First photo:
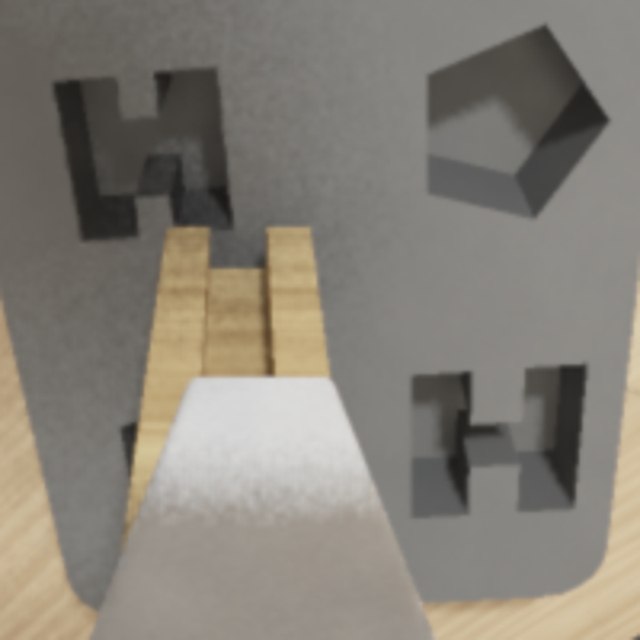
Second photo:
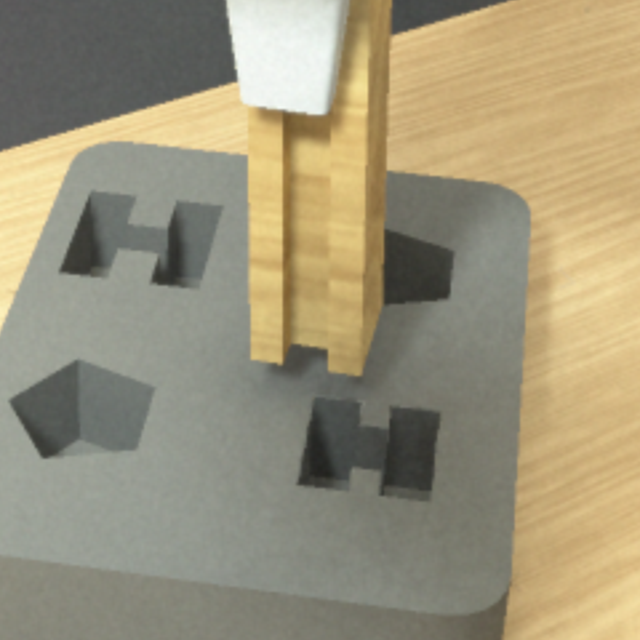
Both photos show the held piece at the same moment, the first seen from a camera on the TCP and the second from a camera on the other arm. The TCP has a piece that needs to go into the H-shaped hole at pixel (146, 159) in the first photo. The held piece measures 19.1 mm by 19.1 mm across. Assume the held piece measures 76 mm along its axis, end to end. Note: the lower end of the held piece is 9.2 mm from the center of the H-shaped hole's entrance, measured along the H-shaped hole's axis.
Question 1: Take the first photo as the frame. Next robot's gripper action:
Swing the piece's back end 2.1° to the left, pivoting on its tip. Twist it 5.1° anticlockwise, as seen from its back end. Move the piece 0.016 m to the left and 0.012 m nearer to the camera. Then guide it straight in.
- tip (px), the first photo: (239, 295)
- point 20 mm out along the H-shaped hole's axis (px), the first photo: (129, 211)
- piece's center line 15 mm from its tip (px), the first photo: (238, 343)
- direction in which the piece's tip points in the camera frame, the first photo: [-0.01, -0.60, 0.80]
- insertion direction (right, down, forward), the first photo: [0.03, -0.61, 0.79]
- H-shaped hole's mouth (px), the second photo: (370, 446)
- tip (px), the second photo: (317, 332)
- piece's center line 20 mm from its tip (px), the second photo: (318, 239)
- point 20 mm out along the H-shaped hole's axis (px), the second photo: (378, 354)
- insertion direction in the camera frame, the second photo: [-0.04, 0.86, 0.51]
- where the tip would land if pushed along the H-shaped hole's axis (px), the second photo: (315, 372)
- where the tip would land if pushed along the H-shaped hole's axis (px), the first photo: (241, 268)
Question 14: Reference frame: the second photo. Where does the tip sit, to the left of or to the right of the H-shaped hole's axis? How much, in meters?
left, 0.010 m
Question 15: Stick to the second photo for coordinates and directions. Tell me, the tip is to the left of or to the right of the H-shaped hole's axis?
left
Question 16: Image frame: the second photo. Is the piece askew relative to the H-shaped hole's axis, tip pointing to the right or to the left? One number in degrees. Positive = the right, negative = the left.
2.2
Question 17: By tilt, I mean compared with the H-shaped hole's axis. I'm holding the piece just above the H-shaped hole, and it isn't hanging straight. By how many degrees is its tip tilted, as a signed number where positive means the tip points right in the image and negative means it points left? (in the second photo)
2.2°
